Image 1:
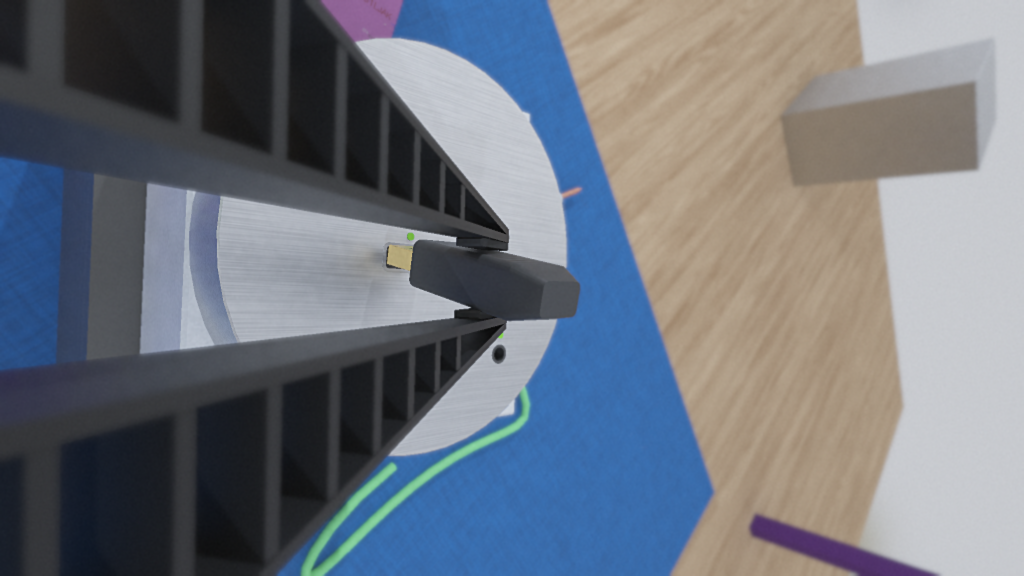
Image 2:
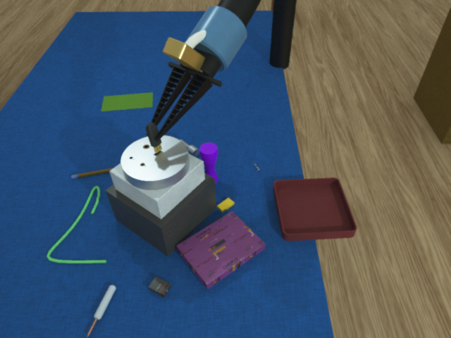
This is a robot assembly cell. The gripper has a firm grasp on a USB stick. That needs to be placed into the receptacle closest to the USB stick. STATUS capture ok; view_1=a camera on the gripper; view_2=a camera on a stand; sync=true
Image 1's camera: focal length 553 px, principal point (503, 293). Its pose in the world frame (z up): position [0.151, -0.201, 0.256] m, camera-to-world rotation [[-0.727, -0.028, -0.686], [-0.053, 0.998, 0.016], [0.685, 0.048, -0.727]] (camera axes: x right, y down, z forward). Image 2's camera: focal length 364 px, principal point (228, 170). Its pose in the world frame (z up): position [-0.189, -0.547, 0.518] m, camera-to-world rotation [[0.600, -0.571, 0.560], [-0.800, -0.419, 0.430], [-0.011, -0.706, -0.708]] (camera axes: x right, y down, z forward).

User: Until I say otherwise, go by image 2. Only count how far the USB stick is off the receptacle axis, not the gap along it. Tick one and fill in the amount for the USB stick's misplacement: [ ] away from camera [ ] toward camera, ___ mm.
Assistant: Away from camera, 0.8 mm

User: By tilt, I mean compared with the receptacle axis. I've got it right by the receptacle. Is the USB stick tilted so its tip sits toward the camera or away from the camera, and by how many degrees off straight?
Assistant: Tip toward the camera, 8°

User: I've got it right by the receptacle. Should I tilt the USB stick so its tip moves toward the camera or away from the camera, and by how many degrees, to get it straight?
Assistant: Tip away from the camera, 8°

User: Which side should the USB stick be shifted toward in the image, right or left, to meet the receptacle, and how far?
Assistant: Left, 2.1 mm

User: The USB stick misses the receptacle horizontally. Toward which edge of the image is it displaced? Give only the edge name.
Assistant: right

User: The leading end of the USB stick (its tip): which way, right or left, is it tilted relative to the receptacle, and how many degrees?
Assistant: Right, 6°

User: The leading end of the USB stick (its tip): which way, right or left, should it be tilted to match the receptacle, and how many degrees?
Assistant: Left, 6°
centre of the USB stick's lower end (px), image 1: (409, 255)
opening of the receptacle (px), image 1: (409, 258)
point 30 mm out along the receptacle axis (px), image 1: (491, 259)
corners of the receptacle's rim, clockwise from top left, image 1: (386, 245), (431, 250), (430, 271), (385, 268)
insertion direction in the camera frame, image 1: [-0.68, -0.05, 0.73]
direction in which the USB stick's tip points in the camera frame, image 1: [-0.66, -0.21, 0.72]
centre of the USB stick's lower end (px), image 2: (158, 150)
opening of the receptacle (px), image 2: (157, 153)
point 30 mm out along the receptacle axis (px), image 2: (154, 138)
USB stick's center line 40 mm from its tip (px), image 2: (151, 129)
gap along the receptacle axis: 3.4 mm
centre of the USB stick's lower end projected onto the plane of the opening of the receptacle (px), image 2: (158, 152)
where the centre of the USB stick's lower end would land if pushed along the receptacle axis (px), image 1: (401, 255)

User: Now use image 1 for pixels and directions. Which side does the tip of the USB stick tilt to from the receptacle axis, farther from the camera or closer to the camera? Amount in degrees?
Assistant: farther, 1°
